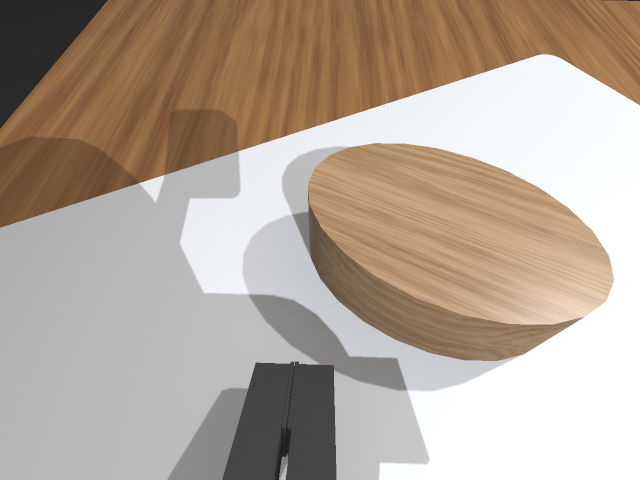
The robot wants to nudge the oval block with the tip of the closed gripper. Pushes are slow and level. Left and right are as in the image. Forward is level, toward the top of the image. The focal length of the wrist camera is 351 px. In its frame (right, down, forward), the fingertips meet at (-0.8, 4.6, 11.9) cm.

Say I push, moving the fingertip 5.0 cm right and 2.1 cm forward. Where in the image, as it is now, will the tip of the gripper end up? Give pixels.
(430, 315)

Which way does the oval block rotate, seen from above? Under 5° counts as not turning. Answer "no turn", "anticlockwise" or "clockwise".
anticlockwise
